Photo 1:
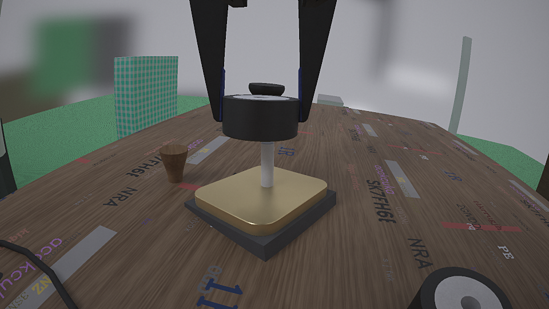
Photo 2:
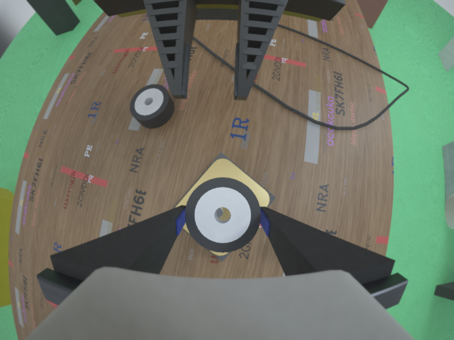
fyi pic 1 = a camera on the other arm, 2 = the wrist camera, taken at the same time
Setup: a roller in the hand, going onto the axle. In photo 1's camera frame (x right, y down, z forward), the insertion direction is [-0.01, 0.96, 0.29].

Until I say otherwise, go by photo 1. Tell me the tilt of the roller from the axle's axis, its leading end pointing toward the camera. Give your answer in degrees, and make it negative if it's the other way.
0

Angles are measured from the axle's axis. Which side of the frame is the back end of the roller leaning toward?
Right

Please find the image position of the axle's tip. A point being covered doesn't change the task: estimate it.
[267, 141]

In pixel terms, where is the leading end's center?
[259, 132]

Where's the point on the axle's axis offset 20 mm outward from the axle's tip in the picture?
[267, 107]

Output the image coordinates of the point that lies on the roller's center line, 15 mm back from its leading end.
[260, 107]

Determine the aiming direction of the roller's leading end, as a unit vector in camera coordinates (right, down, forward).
[-0.05, 0.96, 0.29]

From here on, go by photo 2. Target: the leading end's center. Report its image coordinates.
[223, 213]

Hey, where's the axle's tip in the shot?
[217, 212]

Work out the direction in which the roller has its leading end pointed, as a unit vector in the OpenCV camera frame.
[0.02, 0.17, 0.99]

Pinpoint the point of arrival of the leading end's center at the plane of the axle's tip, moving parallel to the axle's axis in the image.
[223, 213]

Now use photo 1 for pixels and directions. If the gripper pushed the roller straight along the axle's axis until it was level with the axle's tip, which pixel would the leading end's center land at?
[259, 141]
